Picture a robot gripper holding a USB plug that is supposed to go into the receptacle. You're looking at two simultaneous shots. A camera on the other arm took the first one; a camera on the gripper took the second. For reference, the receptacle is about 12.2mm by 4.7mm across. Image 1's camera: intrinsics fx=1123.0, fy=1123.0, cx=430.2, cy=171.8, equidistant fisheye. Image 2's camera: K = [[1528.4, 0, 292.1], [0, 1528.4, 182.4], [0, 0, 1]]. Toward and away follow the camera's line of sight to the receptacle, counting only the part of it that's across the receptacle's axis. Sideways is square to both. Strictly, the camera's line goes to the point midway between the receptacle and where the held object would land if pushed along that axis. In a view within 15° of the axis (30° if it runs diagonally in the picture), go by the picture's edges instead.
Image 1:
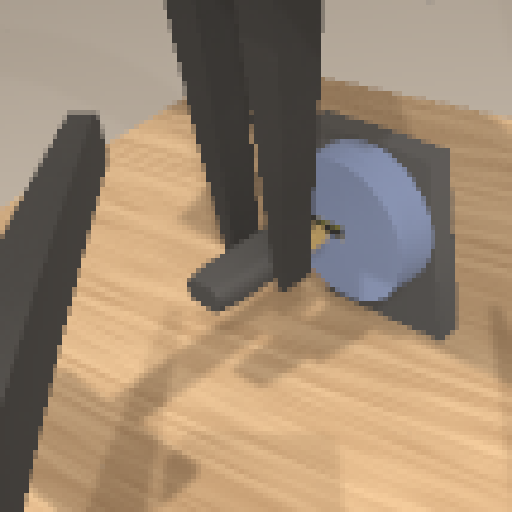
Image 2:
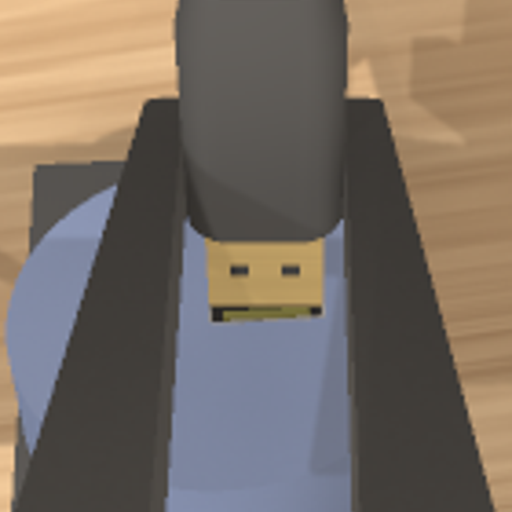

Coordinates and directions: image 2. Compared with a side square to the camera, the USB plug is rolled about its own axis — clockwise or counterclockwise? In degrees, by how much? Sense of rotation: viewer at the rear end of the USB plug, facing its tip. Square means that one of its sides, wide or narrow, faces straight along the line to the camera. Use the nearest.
1° clockwise
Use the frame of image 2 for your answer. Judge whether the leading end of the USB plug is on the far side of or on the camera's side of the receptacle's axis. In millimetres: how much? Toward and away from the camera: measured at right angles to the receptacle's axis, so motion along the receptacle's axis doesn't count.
3.5 mm to the camera's side
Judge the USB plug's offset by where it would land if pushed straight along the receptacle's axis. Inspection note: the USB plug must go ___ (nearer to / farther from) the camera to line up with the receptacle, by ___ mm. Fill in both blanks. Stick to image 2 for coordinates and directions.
Farther from, 3.5 mm
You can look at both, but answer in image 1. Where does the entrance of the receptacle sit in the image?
(327, 227)
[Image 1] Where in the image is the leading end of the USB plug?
(312, 227)
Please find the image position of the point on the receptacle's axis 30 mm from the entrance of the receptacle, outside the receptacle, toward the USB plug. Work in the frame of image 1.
(253, 274)
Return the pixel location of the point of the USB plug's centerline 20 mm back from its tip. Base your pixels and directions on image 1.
(262, 258)
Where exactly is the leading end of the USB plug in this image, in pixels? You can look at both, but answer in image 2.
(266, 290)
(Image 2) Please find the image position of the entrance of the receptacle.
(266, 302)
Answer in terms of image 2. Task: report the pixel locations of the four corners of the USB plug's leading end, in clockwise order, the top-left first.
(210, 274), (322, 274), (322, 306), (208, 306)
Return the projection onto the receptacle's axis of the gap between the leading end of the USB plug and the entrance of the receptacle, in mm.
6.1
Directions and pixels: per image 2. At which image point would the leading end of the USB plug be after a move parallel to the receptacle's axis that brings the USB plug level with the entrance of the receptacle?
(266, 326)
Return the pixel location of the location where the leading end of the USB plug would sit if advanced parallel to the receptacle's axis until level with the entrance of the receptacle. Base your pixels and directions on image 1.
(326, 217)
